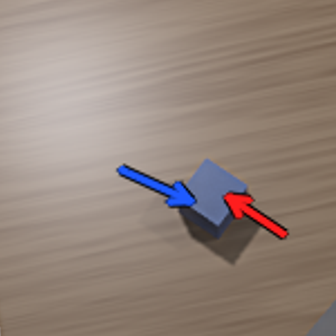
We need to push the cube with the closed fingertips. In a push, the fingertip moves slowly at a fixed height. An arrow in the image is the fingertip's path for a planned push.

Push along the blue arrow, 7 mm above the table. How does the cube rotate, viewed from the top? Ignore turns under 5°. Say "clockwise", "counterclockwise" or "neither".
counterclockwise
